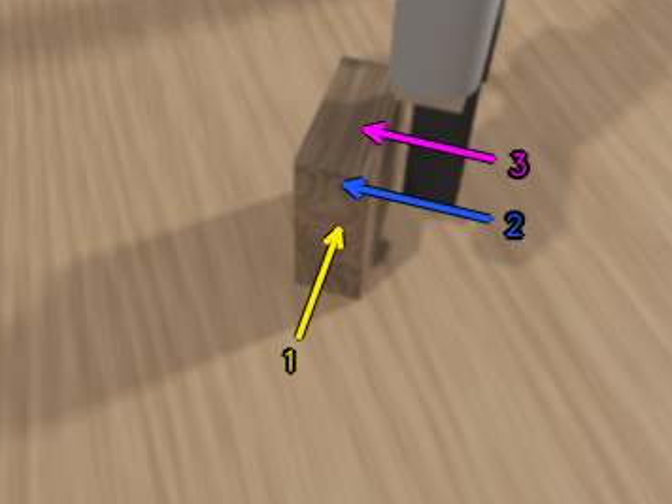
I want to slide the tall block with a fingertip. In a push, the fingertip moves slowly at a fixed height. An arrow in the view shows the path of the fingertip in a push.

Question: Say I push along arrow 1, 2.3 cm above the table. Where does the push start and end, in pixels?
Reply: From (298, 337) to (338, 230)

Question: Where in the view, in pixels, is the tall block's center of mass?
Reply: (351, 178)

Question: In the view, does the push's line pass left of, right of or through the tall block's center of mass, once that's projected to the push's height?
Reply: Through it

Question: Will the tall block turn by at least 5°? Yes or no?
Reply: No
